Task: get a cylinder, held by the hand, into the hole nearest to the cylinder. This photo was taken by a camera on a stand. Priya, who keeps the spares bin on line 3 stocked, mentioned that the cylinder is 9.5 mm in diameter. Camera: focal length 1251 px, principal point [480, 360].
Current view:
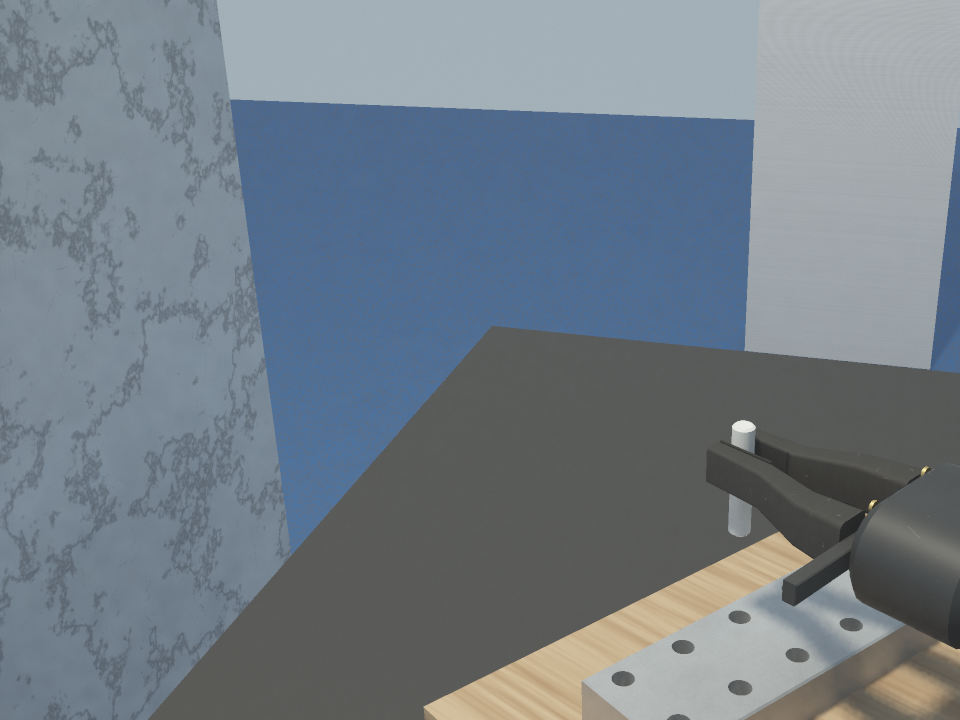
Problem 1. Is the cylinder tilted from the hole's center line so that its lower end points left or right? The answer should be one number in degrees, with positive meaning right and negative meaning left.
0

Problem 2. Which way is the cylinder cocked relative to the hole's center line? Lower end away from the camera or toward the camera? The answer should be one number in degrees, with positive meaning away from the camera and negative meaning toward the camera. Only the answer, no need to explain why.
0

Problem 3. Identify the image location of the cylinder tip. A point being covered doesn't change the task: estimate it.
[739, 532]

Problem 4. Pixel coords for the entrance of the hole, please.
[739, 617]

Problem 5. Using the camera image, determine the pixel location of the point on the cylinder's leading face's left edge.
[730, 531]

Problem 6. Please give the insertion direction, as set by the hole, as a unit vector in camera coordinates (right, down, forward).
[0.05, 0.91, 0.42]

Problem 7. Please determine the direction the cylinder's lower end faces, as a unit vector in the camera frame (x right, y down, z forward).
[0.05, 0.91, 0.42]

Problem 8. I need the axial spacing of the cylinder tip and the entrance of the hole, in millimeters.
43.3 mm

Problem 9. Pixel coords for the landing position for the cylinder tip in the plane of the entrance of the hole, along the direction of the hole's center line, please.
[735, 614]
